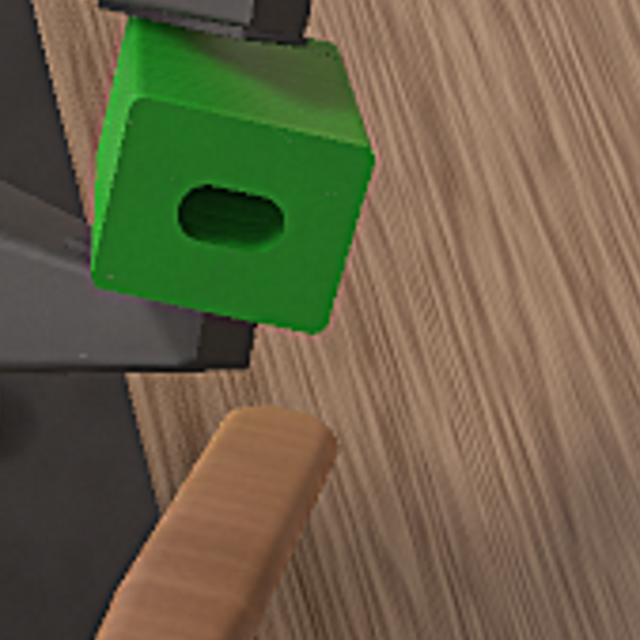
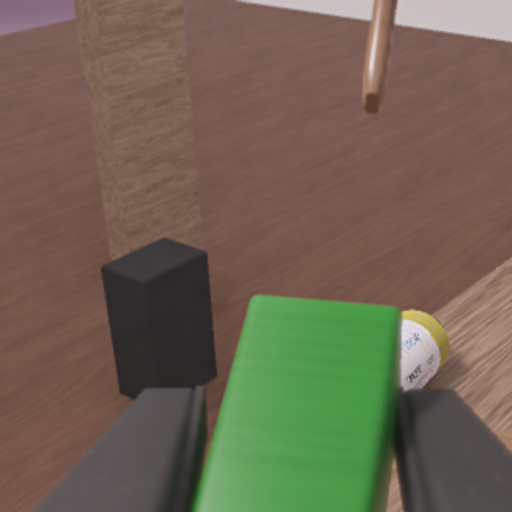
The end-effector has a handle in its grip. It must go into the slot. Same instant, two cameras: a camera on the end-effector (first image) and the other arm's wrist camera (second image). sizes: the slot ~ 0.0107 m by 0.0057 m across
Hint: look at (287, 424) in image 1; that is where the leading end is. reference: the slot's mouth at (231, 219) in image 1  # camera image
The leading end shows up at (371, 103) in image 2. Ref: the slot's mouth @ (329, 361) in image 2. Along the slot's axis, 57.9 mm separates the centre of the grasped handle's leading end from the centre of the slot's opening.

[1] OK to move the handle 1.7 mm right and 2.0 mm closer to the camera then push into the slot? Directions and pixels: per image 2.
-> No. Tilt the handle's back end 3.3° right and 13.0° farther from the camera, pivoting on its leading end. Turn it 3.8° clockwise, as seen from its back end. Then make that move, and slide it straight in.
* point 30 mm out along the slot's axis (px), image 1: (244, 321)
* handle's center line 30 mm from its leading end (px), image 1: (212, 563)
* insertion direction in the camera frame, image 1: [0.04, -0.53, 0.85]
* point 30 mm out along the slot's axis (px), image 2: (360, 209)
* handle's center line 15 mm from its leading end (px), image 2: (381, 35)
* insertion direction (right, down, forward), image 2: [-0.17, 0.82, -0.55]
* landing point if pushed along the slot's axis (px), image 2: (315, 367)
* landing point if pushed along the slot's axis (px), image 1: (252, 202)
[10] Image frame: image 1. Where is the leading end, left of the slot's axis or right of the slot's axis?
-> right
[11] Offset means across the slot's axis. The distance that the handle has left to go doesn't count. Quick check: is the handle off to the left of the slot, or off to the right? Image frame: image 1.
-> It's off to the right.
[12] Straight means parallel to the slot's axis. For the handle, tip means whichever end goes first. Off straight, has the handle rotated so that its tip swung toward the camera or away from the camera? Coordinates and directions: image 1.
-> Away from the camera
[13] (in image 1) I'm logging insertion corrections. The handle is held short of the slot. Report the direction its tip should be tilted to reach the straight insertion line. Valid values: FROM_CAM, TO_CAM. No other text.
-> TO_CAM
